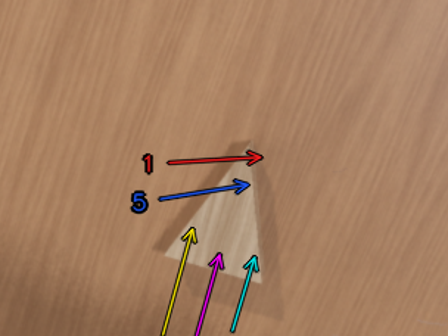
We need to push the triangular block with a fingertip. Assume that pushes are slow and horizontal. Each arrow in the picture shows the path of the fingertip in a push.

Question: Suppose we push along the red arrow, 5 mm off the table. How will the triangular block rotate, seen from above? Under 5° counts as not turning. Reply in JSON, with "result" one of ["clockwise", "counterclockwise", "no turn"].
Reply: {"result": "clockwise"}
